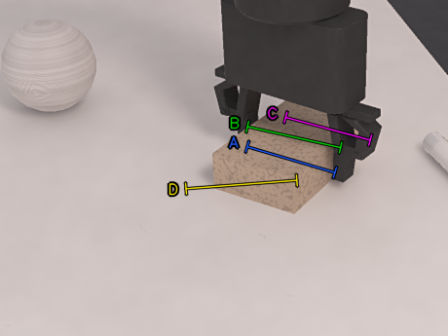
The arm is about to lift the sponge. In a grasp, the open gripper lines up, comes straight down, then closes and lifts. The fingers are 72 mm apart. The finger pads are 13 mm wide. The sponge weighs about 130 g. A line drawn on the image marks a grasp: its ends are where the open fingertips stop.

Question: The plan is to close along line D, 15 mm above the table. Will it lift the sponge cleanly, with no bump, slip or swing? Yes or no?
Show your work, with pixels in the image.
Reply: Open fingertips: [186, 188] and [296, 180]
Way in: a finger hits the sponge at [307, 159].
Answer: No
